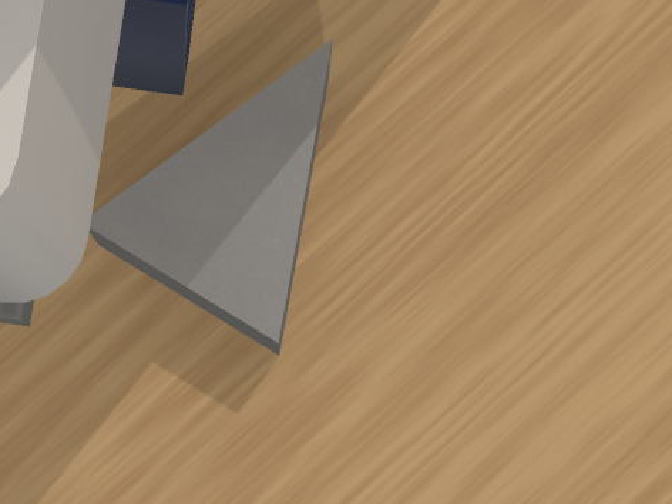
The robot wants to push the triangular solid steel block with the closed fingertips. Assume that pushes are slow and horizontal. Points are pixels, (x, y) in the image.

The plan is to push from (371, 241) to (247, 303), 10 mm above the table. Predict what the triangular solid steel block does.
It slides, and turns clockwise by about 25° (seen from above).
